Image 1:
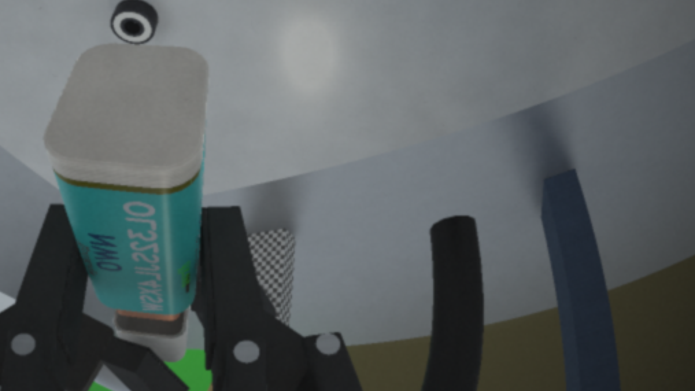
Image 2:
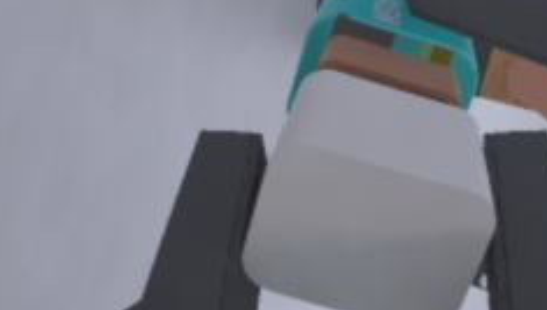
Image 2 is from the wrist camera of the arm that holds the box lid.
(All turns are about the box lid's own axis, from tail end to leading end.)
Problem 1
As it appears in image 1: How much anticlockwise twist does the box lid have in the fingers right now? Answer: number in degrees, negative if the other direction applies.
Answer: 18
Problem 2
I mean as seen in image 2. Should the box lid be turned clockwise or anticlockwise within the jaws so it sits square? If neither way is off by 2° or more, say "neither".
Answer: anticlockwise
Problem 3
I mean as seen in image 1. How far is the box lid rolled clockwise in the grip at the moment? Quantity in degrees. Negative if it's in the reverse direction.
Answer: -18
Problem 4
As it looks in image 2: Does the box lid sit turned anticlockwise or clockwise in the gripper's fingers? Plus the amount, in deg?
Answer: clockwise, 18°
